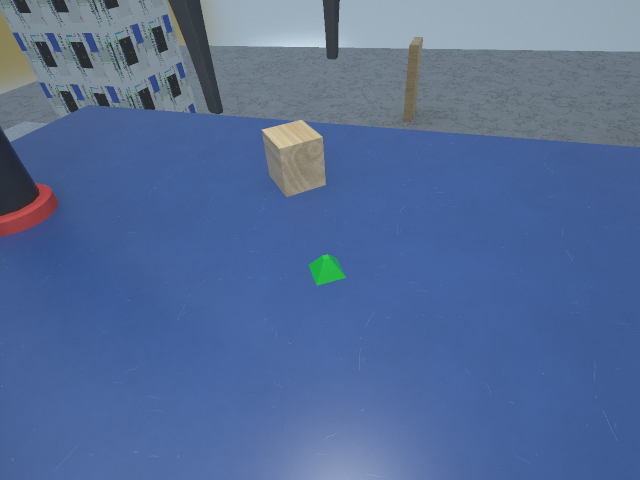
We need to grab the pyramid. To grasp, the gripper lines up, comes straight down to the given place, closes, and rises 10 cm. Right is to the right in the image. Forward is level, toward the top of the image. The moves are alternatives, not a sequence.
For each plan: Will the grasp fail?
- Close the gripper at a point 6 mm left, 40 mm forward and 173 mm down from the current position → Yes.
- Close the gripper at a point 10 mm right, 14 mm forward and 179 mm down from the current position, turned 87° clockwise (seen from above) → Yes.
